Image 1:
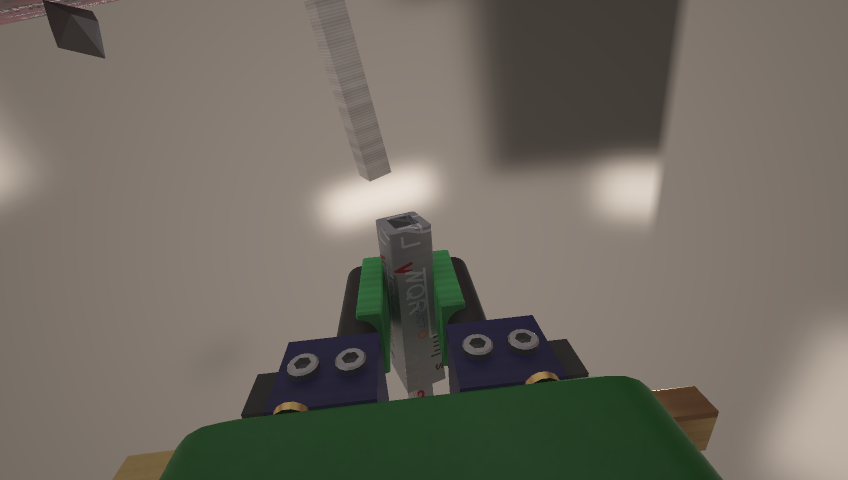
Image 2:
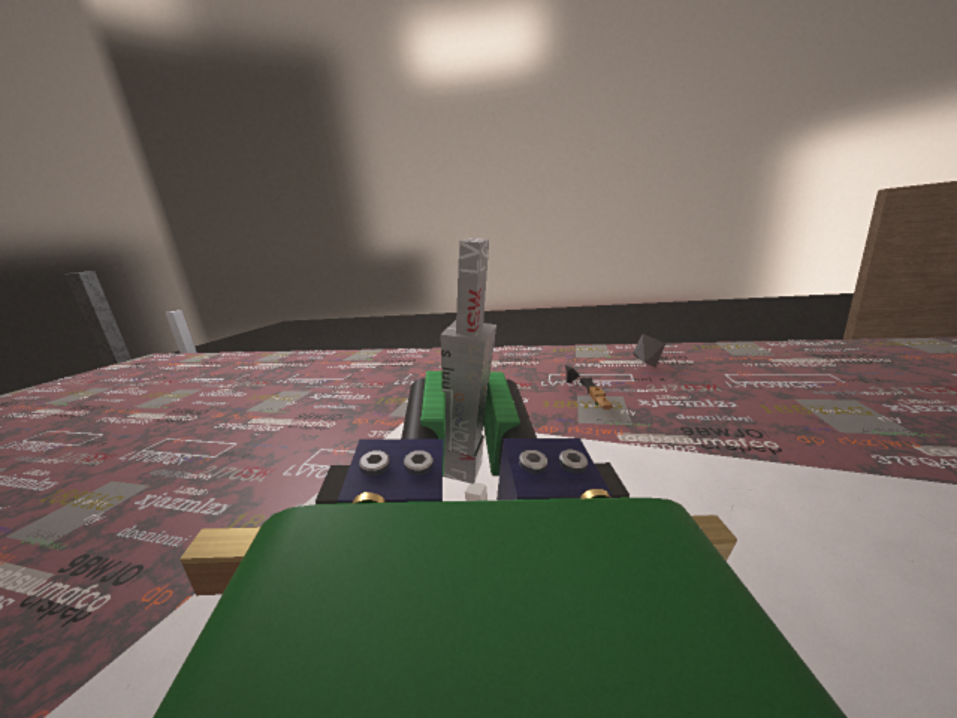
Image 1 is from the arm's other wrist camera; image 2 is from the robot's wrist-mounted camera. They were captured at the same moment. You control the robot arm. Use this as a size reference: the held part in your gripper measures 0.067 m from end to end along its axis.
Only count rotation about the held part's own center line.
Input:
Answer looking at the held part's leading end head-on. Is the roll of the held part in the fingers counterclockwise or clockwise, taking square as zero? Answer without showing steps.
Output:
Counterclockwise
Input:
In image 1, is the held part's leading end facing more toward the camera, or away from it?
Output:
Toward
